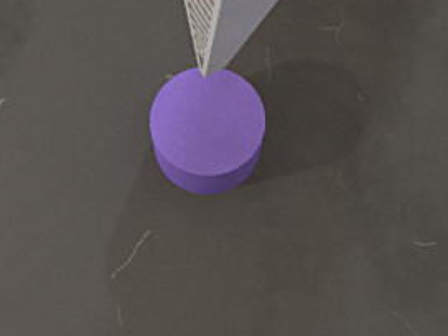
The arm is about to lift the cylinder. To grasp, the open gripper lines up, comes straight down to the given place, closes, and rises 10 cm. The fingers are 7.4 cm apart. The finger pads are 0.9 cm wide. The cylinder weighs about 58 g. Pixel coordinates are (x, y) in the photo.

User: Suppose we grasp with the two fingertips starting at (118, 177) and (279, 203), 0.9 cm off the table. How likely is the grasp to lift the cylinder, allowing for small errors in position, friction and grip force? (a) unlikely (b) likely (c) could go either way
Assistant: a
